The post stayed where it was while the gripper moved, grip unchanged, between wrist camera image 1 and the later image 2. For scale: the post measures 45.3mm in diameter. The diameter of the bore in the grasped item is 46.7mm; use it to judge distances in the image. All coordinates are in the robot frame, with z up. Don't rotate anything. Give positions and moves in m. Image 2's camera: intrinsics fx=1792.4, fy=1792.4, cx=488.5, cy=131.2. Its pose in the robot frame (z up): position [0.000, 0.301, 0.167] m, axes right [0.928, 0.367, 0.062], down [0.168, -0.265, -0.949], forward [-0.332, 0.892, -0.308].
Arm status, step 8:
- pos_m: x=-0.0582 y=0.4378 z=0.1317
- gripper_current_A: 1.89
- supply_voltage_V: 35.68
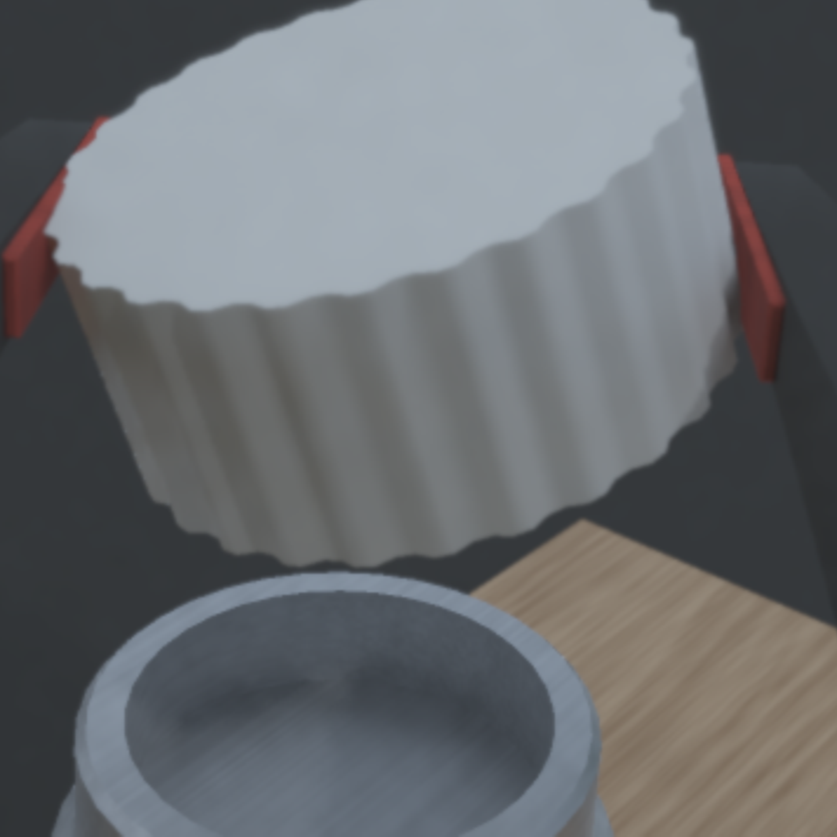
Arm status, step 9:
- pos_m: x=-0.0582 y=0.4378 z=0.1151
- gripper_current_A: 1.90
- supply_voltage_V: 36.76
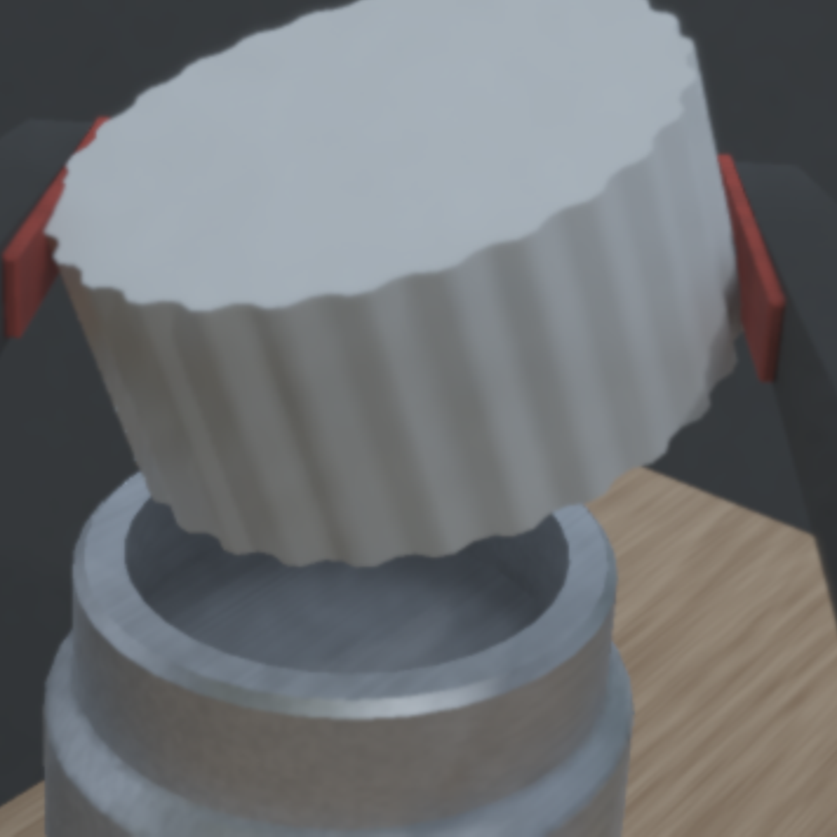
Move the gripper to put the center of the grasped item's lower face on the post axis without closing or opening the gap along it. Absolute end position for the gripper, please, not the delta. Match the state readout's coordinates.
x=-0.0637 y=0.4342 z=0.1151

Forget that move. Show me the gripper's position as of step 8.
x=-0.0582 y=0.4378 z=0.1317

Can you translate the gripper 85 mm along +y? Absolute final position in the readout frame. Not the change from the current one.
x=-0.0582 y=0.5228 z=0.1151
